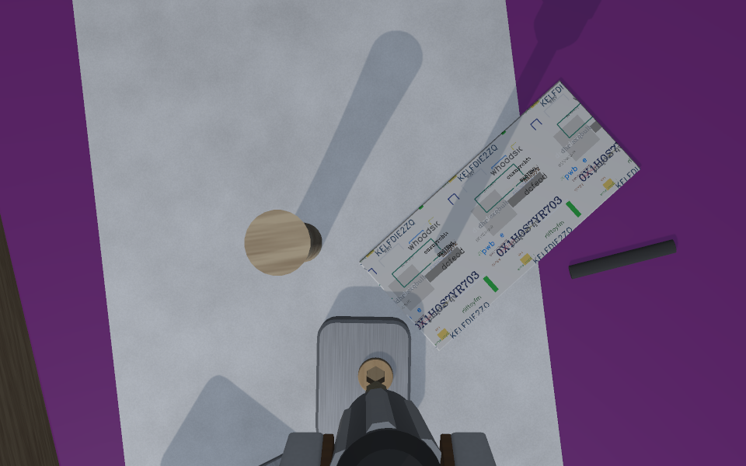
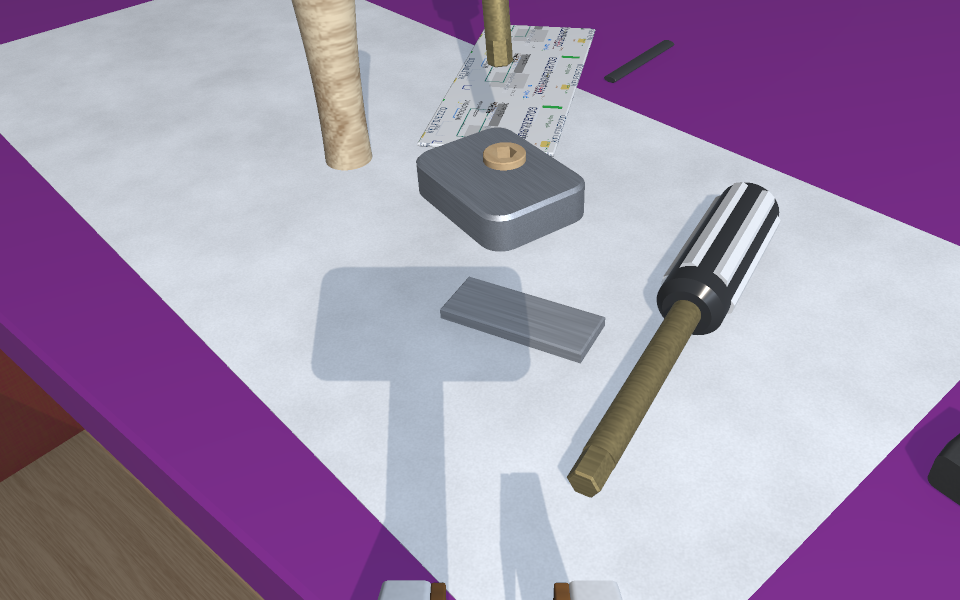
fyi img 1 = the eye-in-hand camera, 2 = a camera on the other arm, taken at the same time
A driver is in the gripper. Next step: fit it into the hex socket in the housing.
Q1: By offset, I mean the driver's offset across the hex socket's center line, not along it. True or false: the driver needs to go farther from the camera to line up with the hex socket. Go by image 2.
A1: False

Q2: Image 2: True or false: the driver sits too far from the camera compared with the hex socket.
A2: True

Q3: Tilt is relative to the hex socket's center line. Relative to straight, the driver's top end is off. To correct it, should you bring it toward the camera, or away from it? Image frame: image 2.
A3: toward

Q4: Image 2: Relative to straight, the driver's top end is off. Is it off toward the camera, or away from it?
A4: away
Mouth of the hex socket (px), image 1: (375, 376)
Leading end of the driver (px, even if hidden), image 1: (376, 391)
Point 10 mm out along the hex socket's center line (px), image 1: (375, 381)
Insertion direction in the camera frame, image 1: [0.01, 0.01, 1.00]
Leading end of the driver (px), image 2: (500, 63)
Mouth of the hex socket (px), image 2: (504, 152)
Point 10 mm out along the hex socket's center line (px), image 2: (503, 129)
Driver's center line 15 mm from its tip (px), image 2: (497, 22)
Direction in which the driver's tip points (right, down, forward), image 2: [0.09, 0.83, 0.54]
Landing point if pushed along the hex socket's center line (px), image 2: (503, 150)
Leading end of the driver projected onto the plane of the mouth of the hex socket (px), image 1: (376, 373)

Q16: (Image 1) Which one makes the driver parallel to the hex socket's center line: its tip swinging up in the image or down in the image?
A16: Up

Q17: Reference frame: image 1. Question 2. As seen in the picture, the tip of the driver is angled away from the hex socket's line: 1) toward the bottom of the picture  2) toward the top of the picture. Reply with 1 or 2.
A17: 1
